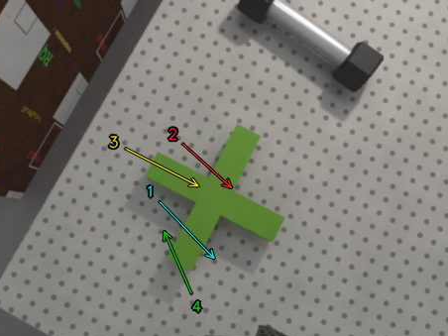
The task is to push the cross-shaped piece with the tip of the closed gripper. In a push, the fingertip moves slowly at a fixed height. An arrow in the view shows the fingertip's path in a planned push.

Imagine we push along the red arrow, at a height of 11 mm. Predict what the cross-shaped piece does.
It slides, and turns clockwise by about 25° (seen from above).
